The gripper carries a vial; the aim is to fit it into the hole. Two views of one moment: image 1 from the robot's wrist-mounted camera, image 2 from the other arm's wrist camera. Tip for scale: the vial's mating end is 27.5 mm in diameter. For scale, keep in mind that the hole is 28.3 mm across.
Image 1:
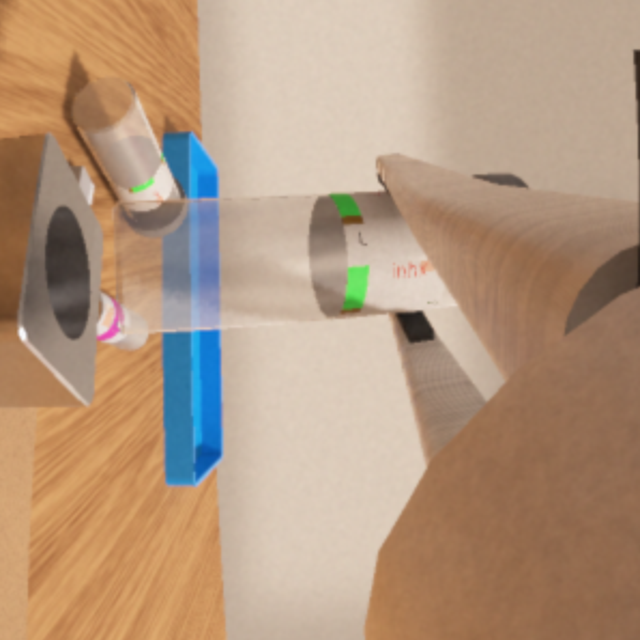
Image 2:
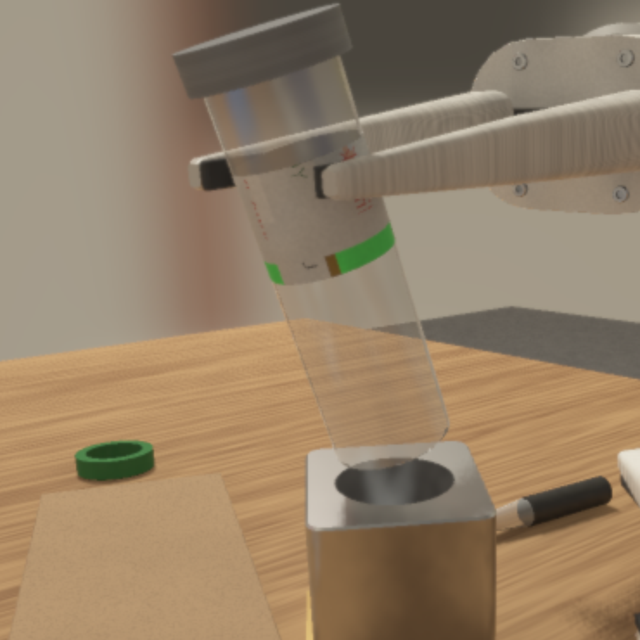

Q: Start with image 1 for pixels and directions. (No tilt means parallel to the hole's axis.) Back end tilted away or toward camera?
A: away

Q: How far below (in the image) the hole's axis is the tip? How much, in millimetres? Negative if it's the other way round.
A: -0.2

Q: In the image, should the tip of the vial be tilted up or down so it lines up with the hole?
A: down

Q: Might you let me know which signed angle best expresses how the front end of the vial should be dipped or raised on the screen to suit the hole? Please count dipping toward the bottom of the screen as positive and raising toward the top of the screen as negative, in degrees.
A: +3°

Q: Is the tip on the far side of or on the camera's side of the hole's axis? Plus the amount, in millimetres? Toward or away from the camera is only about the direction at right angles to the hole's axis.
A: 0.0 mm
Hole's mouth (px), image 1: [69, 272]
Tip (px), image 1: [115, 267]
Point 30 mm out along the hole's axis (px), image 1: [210, 260]
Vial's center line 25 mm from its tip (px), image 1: [234, 262]
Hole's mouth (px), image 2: [394, 480]
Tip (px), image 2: [393, 440]
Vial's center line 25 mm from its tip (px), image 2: [361, 344]
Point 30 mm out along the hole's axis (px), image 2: [390, 357]
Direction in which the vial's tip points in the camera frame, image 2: [0.26, 0.86, 0.44]
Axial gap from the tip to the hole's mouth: 10.1 mm
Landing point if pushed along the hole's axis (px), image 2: [395, 480]
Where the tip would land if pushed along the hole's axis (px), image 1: [69, 271]

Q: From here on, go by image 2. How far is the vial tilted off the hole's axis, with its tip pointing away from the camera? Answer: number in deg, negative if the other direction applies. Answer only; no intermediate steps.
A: +7

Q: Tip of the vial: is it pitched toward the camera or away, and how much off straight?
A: Away, 7°
